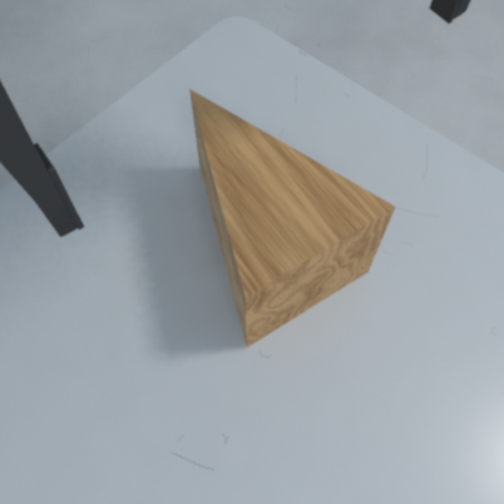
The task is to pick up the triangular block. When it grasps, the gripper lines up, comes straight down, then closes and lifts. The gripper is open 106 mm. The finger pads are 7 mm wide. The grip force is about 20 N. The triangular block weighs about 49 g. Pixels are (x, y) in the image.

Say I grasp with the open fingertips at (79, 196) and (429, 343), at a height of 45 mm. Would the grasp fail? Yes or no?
Yes
